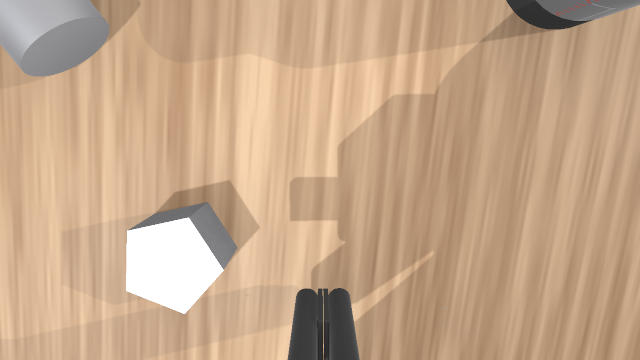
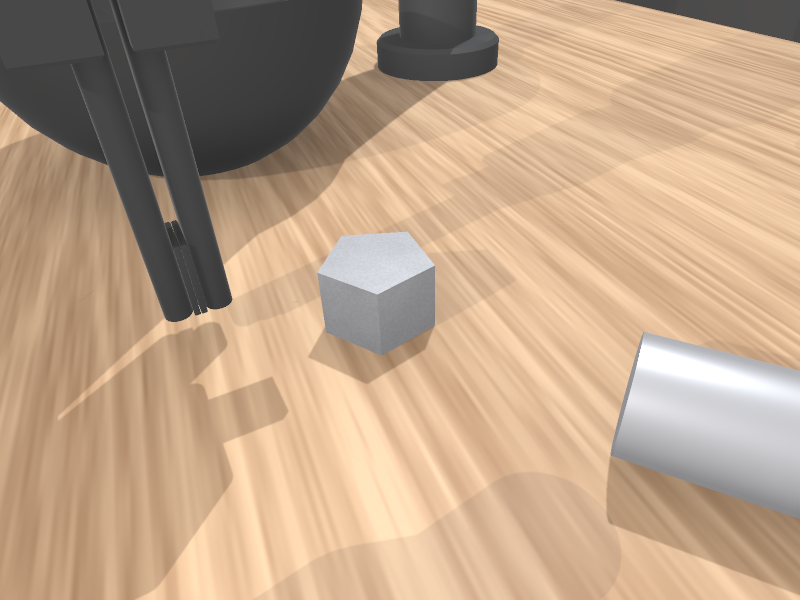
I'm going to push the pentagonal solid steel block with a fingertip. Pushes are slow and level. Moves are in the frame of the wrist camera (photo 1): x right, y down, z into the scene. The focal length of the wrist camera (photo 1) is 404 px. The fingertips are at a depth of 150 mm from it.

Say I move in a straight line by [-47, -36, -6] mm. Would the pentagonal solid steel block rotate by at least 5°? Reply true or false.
true
